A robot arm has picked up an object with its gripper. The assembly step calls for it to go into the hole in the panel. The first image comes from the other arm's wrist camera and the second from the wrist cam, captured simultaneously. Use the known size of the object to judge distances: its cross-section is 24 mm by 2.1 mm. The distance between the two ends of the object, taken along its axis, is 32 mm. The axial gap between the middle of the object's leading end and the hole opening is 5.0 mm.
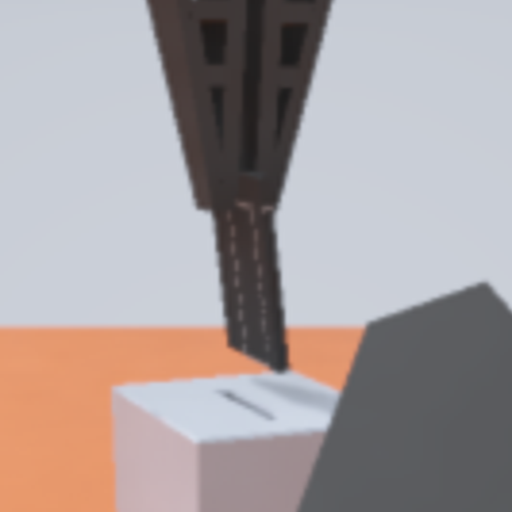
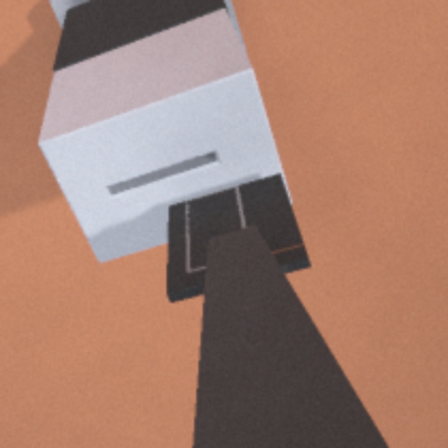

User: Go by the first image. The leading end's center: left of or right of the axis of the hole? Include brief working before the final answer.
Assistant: Leading end at (257, 359), hole at (250, 403)
Gap along the axis ≈ 5.0 mm
Pushed straight in, it lands at (258, 388)
Its miss has a component of 8.3 px right
Scale that way ≈ 6.0 px/mm
Offset = 8.3 / 6.0 = 1.4 mm
So: Right
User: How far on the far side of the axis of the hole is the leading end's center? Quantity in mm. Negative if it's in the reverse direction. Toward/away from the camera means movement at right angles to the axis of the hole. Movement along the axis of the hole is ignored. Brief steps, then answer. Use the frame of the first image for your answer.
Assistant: The first image: leading end at (257, 359), hole at (250, 403)
The second image: leading end at (224, 193), hole at (161, 175)
Let g be the gap along the axis, d the offset away from the first image's camera, and s the offset to the right in the first image
s ≈ 1.4 mm
In the first image it looks 7.5 mm out along the axis: 0.98 g + 0.2 d = 7.5
In the second image it looks 12.7 mm across the axis (right is positive): 0.99 d - 0.12 s = 12.7
Solving: g = 5.0 mm, d = 13.0 mm
So: 13.0
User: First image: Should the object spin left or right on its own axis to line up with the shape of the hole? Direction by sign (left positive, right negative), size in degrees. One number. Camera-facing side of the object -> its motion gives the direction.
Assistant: 0
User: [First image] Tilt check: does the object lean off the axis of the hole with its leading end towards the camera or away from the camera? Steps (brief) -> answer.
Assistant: If it were straight, the object would be seen about 80° from end-on
It's seen about 76° from end-on
Its back end leans 80 - 76 = 4° towards the camera, so its leading end points away from the camera
So: Away
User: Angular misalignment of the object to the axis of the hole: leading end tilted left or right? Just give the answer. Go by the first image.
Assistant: Right
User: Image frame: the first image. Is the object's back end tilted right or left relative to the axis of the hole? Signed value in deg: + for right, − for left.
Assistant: -5
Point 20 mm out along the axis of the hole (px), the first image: (248, 280)
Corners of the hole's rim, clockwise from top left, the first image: (217, 390), (231, 389), (285, 417), (270, 418)
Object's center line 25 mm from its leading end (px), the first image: (241, 213)
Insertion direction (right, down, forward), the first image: [0.01, 0.96, 0.27]
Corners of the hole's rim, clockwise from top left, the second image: (106, 188), (214, 153), (217, 162), (110, 197)
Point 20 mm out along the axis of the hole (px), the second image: (167, 230)
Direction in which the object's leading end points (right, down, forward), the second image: [0.10, -0.45, 0.89]
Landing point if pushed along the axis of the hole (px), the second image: (221, 181)
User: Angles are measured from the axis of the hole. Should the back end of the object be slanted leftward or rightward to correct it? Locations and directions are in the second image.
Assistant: It should be slanted rightward.
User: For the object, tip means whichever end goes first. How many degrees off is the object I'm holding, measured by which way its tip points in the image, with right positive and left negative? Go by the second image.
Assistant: 3°
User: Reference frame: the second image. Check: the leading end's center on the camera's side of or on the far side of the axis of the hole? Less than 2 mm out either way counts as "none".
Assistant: Far side
